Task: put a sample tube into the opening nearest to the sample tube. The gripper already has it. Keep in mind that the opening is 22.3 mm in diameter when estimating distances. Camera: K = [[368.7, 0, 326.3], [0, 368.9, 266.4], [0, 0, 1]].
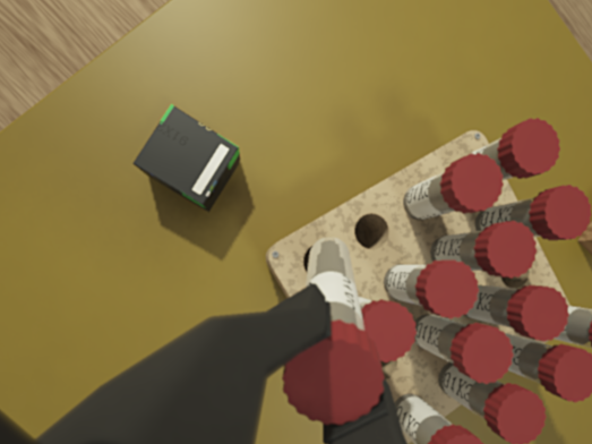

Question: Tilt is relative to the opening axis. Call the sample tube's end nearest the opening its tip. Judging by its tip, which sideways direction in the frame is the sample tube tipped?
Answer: Right

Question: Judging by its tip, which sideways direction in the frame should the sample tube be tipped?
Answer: Left

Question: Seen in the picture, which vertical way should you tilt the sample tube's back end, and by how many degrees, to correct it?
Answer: Up, 19°

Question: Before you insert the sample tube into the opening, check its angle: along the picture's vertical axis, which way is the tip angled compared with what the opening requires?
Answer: Up

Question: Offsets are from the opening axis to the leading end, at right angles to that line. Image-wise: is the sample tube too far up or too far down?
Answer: Too far up

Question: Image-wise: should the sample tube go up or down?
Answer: Down

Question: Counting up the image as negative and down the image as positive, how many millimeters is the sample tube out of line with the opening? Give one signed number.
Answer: -3.3 mm
